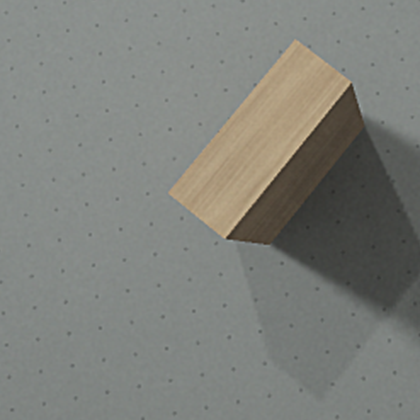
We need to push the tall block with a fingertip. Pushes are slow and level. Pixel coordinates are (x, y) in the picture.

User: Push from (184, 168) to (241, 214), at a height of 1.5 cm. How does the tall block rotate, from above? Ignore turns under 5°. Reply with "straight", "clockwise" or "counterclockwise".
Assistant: counterclockwise
